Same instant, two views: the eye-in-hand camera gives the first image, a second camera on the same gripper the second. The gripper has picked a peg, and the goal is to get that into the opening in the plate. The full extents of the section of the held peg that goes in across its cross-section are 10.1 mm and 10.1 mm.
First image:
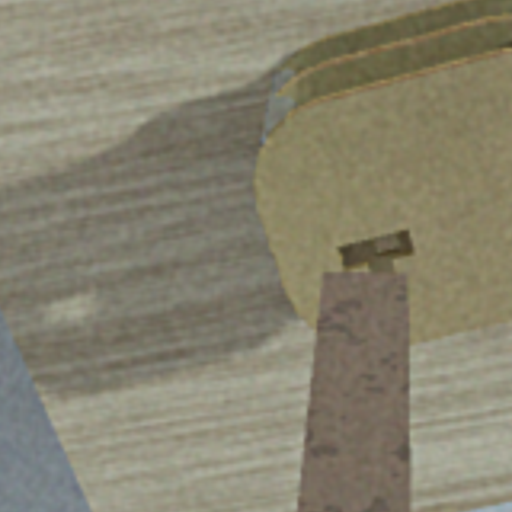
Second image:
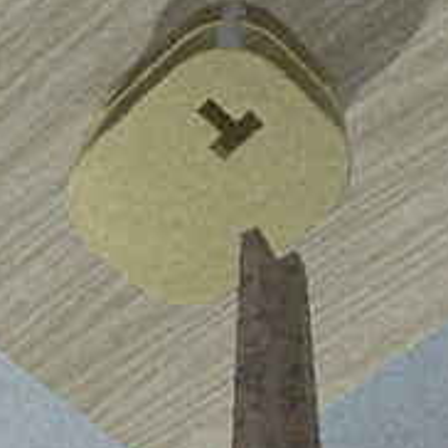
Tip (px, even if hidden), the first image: [364, 306]
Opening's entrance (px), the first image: [381, 270]
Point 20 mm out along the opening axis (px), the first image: [384, 340]
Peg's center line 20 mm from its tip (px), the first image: [360, 404]
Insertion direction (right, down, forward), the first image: [0.01, -0.42, 0.91]
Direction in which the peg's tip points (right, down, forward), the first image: [0.04, -0.46, 0.89]
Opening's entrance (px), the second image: [224, 124]
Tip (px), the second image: [263, 253]
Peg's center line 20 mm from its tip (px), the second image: [264, 323]
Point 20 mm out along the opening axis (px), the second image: [219, 174]
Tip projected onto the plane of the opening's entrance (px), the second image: [264, 165]
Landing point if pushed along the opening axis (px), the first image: [363, 201]
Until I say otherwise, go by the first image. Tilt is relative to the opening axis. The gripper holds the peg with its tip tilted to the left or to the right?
The tip is tilted to the right.
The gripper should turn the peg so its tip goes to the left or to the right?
So the tip goes to the left.
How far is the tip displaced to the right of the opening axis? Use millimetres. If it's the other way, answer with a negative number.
-2.3
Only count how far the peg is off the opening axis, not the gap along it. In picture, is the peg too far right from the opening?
No
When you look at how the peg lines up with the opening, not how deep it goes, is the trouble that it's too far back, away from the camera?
No
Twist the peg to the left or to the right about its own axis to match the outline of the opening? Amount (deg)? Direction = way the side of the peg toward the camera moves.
16.6° left
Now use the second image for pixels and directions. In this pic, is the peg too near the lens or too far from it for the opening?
Too far
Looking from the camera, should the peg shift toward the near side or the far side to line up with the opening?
Near side
